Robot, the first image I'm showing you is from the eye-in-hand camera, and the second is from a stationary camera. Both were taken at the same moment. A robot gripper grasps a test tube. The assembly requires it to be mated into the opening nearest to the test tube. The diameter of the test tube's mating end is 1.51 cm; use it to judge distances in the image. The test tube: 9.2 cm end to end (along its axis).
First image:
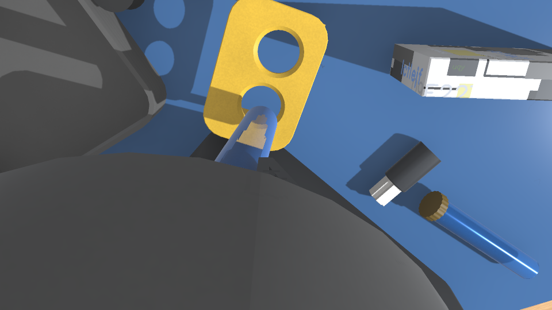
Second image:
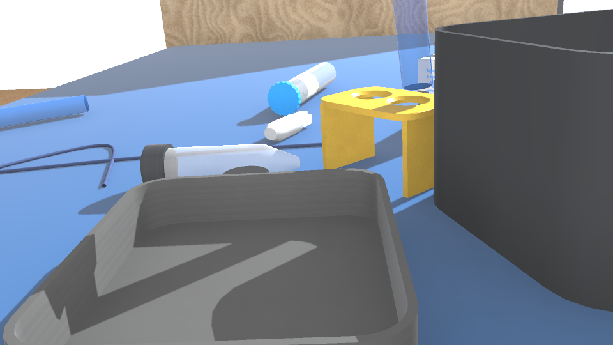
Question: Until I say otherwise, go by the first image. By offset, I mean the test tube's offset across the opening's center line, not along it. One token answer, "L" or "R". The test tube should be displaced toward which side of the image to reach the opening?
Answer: L
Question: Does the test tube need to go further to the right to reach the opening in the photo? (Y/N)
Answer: N
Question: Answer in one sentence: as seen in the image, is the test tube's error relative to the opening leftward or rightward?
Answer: Its error is rightward.
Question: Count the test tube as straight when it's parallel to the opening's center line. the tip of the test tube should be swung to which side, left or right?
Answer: left
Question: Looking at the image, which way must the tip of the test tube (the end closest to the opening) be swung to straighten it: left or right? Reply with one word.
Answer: left
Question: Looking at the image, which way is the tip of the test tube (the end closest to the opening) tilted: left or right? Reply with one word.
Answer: right
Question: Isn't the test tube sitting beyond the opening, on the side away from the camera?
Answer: Yes
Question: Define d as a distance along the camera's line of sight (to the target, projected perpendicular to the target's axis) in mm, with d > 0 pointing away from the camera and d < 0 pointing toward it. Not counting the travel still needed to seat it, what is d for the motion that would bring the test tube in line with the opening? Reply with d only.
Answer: -5
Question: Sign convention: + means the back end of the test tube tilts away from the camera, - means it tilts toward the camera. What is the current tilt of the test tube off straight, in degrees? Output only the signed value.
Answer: -3.3
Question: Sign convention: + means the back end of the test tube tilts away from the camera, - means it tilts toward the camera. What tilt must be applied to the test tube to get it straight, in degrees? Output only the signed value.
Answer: +3.3
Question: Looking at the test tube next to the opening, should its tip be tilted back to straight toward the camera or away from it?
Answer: Its tip should be tilted back toward the camera.
